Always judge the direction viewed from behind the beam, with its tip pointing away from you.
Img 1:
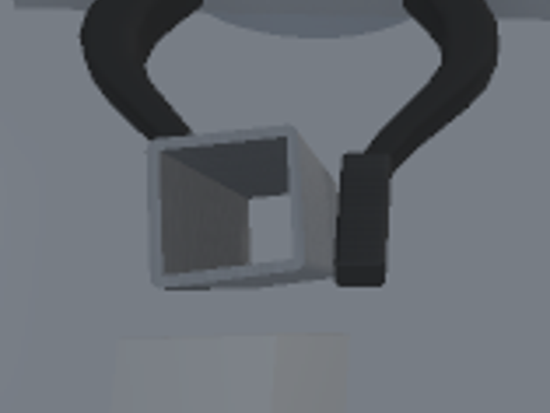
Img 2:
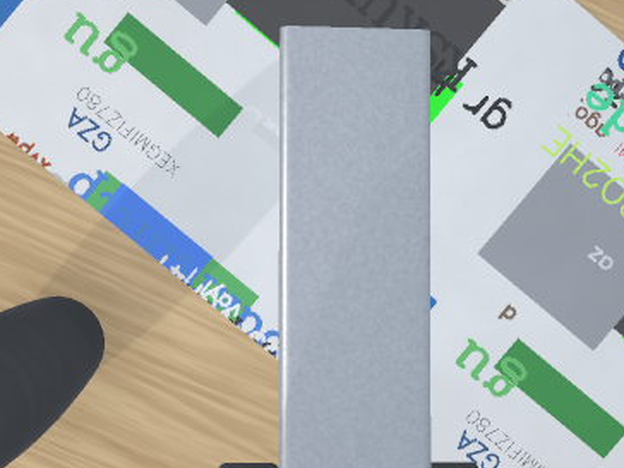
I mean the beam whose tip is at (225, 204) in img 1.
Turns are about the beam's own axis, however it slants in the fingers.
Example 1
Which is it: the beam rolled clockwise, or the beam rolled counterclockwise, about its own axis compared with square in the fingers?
clockwise
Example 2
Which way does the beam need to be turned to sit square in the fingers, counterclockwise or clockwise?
counterclockwise
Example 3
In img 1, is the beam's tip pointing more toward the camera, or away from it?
toward
